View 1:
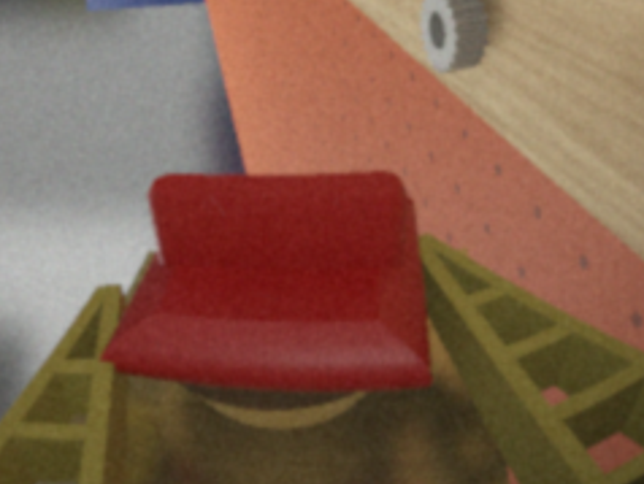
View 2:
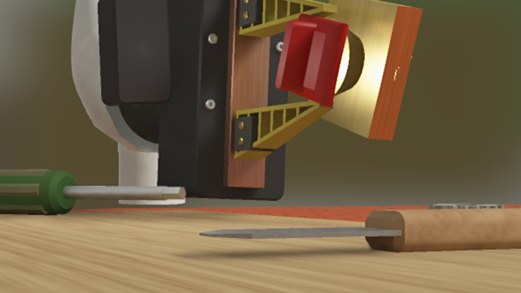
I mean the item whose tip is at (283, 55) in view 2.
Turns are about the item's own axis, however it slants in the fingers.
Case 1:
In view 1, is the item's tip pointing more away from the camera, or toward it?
Toward

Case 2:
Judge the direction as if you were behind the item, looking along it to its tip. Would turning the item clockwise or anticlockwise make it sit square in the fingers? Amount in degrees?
Clockwise, 17°

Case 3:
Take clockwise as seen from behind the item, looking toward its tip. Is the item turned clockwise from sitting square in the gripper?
No
